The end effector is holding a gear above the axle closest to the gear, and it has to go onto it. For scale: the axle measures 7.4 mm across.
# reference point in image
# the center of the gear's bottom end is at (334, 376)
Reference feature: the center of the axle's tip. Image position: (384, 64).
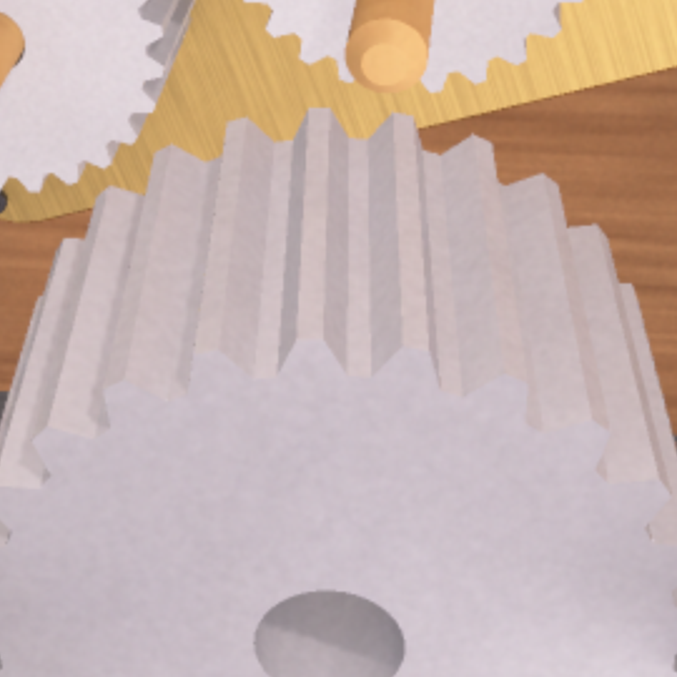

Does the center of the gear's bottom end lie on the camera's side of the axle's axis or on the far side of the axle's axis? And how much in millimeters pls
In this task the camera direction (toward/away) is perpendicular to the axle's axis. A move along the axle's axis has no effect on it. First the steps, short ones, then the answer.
Leading end at (334, 376), axle at (384, 64)
Gap along the axis ≈ 40.9 mm
Pushed straight on, it lands at (380, 92)
Its miss has a component of 27.8 px away from the camera
Scale that way ≈ 10.02 px/mm
Offset = 27.8 / 10.02 = 2.8 mm
=> Far side, 2.8 mm
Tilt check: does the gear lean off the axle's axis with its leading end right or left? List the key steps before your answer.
Leading end at (334, 376)
20 mm back along its center line: (330, 598)
If it were straight, that would be at (297, 596)
The difference has a component of 32.3 px right
At about 17.98 px/mm, that's 32.3 / 17.98 = 1.8 mm
Its tail end leans asin(1.8 / 20) = 5° that way, so its leading end points left
=> Left
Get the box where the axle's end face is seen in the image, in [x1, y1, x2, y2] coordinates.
[361, 43, 408, 85]
